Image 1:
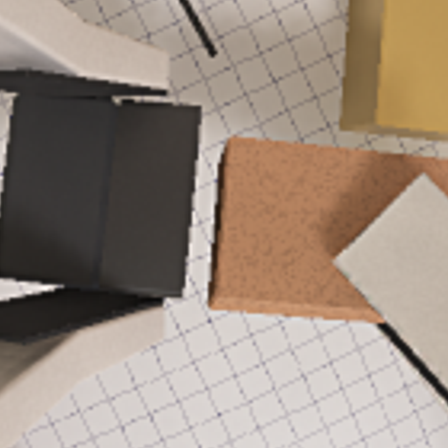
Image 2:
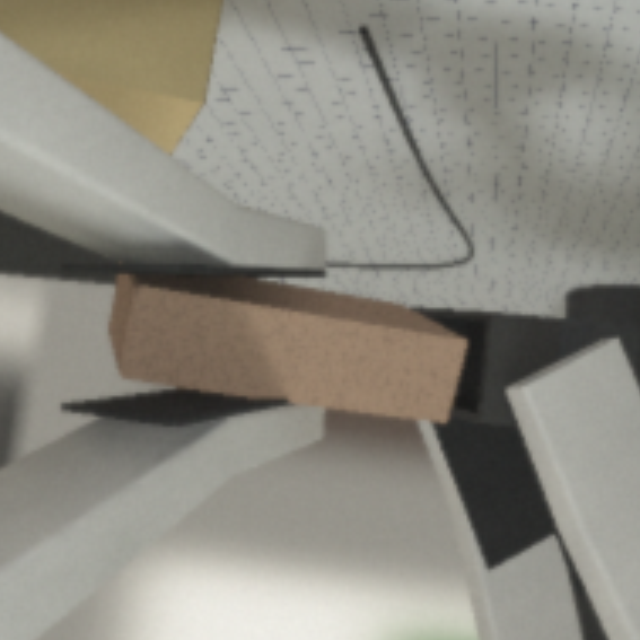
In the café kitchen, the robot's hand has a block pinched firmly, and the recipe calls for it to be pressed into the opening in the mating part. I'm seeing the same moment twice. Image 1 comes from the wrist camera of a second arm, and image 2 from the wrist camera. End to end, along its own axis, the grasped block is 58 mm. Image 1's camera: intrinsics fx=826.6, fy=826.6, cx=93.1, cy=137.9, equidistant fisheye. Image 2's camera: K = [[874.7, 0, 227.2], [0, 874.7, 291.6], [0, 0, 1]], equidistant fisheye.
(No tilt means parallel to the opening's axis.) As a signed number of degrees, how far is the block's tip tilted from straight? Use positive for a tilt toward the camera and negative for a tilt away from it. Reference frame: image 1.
+4°

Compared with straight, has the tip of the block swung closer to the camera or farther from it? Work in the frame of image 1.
closer

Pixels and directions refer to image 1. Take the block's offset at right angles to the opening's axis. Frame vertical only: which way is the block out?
Toward the bottom
